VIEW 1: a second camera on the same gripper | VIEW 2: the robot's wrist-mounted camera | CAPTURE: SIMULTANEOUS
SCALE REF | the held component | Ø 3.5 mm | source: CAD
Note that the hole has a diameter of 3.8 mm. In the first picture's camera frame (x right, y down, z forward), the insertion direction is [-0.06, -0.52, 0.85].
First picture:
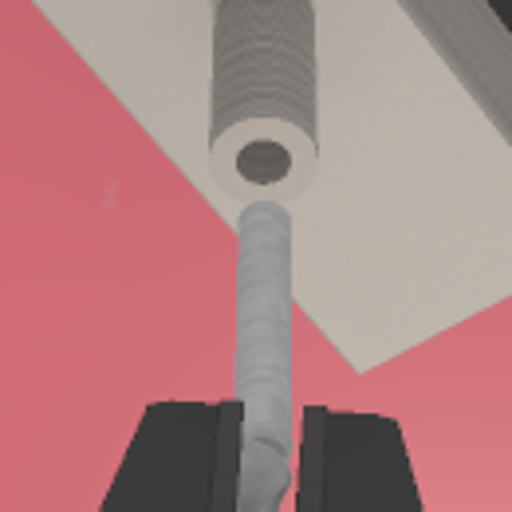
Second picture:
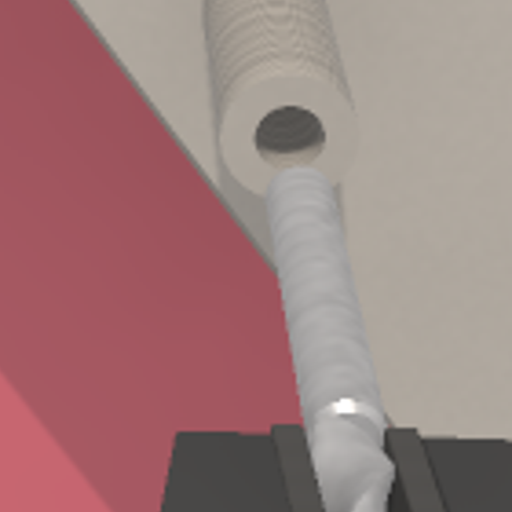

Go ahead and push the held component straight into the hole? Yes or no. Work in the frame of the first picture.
Yes. It's lined up and straight, so slide it straight in.
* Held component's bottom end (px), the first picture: x=264, y=218
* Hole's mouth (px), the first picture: x=263, y=162
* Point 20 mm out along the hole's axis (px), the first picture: x=262, y=356
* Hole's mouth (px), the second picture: x=289, y=138
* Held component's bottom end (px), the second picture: x=298, y=194
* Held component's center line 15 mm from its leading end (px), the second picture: x=329, y=348
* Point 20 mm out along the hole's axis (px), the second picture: x=328, y=332
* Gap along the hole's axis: 6 mm
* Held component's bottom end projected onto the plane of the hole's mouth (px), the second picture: x=287, y=139
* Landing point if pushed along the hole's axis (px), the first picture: x=264, y=161
